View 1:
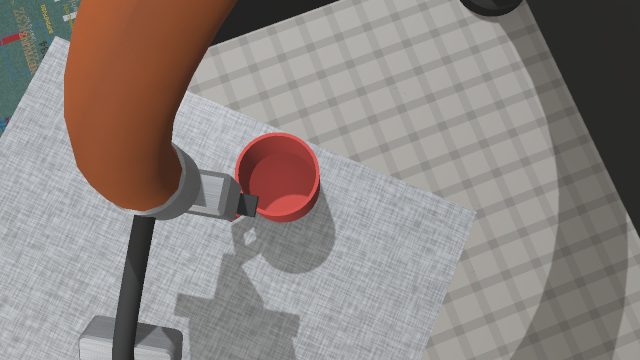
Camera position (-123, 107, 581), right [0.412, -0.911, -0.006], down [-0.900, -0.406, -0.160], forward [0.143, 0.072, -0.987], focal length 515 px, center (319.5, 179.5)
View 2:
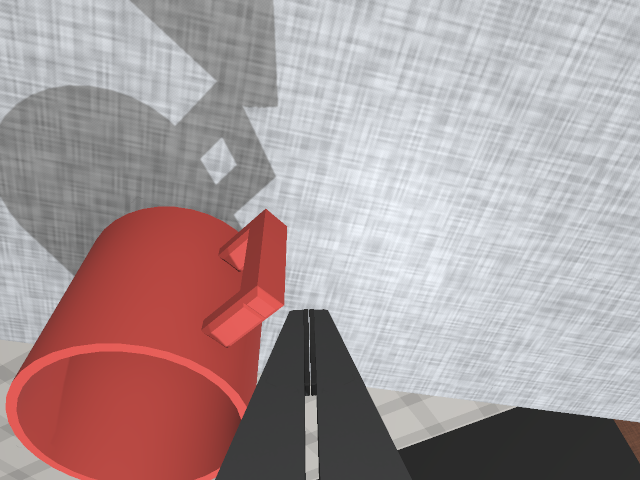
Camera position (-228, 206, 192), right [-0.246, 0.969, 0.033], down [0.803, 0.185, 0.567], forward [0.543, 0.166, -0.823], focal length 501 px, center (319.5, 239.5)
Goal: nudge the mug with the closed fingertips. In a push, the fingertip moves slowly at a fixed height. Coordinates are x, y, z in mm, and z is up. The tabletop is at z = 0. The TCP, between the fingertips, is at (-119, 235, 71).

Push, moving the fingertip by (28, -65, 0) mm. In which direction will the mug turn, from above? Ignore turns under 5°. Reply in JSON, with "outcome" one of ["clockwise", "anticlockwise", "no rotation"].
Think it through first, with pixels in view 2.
The push goes from (308, 314) to (100, 343).
In view 2, it goes mostly left.
The center of mass is at (171, 323). Projected to the push's height, it's at (150, 394).
The push's line passes above the center of mass.
Pushing left, above the center of mass, turns it counterclockwise.
Answer: {"outcome": "anticlockwise"}

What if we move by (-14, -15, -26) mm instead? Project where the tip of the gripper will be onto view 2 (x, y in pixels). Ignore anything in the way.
(275, 227)

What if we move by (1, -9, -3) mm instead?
(281, 304)
